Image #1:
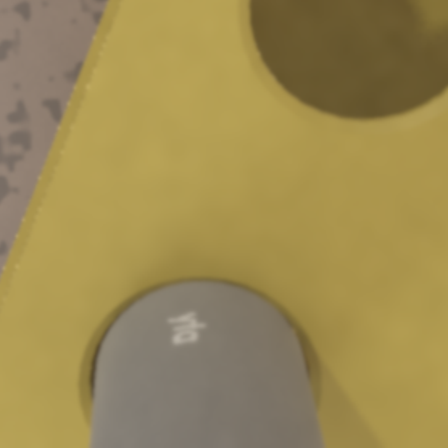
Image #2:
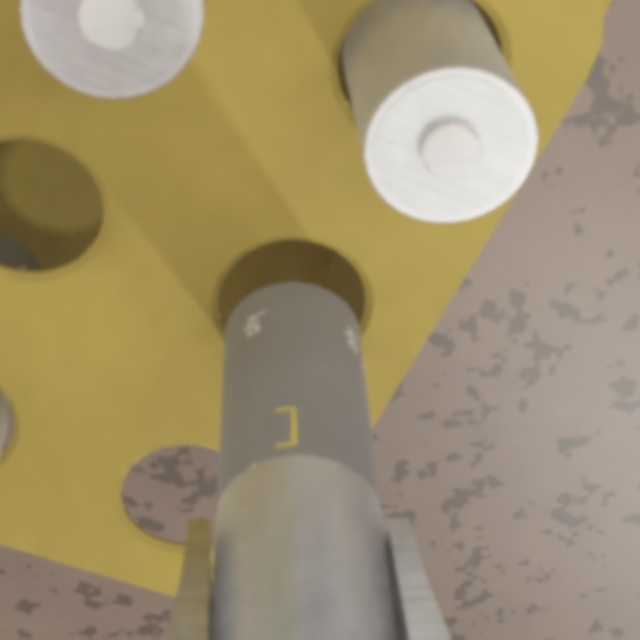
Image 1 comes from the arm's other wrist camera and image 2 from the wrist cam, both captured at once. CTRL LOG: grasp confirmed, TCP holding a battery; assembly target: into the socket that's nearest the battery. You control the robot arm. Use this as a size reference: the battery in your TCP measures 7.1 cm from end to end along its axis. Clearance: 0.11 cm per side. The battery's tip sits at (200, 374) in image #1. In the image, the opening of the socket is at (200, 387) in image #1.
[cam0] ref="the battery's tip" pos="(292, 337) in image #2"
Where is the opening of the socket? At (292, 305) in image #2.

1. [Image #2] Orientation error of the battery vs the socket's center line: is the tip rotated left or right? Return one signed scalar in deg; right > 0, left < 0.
2
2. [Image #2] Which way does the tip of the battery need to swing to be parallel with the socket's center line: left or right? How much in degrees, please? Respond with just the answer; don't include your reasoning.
2 degrees left
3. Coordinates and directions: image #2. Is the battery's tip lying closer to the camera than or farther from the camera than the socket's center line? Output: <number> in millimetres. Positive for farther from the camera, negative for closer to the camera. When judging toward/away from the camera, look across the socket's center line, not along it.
3.6
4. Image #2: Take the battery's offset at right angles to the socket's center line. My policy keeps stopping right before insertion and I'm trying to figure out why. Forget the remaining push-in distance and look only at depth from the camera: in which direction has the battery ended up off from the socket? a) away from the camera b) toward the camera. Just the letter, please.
a
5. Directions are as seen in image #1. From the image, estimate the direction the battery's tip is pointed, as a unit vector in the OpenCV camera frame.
[-0.02, -0.24, 0.97]
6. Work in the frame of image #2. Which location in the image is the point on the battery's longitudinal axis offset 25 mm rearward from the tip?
(296, 445)
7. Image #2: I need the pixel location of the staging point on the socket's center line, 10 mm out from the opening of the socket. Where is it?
(295, 344)
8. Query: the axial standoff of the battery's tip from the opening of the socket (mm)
3.3
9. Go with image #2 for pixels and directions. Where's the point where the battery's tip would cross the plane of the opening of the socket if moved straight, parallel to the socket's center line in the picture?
(291, 325)
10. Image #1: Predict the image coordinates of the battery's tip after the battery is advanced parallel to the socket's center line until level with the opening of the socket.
(199, 356)
